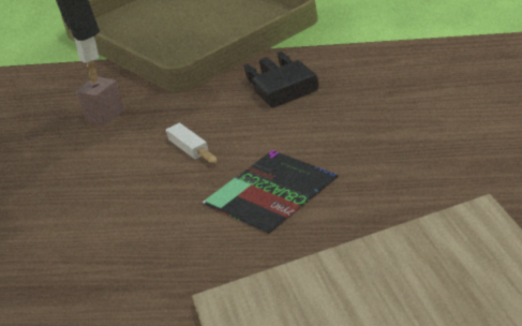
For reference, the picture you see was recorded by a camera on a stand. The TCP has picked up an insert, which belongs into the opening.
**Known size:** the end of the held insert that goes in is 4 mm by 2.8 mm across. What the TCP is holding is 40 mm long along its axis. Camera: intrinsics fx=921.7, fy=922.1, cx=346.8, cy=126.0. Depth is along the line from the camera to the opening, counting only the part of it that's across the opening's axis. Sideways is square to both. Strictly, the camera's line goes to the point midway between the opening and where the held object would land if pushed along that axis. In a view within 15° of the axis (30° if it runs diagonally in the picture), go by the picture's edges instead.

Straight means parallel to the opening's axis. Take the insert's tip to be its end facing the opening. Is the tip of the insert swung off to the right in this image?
No.
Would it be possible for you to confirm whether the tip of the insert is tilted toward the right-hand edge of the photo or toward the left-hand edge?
It is tilted toward the left-hand edge.
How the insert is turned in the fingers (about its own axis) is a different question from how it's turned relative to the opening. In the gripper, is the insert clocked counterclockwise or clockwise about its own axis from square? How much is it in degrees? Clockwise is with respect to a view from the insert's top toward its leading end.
Hard to tell from this view: somewhere between 36° clockwise and 27° counterclockwise. A closer look or another angle would help.
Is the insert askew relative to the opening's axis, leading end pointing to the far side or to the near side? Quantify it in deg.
Near side, 4°
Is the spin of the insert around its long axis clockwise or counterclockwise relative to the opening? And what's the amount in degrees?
Can't tell exactly from this view: somewhere between 48° clockwise and 16° counterclockwise. I'd look again from closer, or from another side.
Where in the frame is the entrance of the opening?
(95, 85)
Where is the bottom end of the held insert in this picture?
(94, 82)
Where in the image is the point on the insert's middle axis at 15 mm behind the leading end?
(88, 56)
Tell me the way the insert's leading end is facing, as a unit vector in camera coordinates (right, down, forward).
[0.09, 0.88, 0.46]
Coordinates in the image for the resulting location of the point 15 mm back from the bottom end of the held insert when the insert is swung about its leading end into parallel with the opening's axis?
(87, 57)
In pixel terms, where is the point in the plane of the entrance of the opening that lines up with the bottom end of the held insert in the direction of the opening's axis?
(95, 85)
